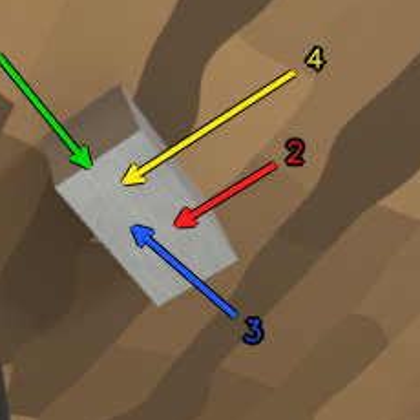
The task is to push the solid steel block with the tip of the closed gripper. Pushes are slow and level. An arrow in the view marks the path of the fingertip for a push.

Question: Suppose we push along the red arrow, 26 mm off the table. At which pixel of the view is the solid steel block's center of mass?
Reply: (138, 196)

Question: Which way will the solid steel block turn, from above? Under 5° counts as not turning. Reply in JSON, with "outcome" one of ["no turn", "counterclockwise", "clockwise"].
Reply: {"outcome": "clockwise"}
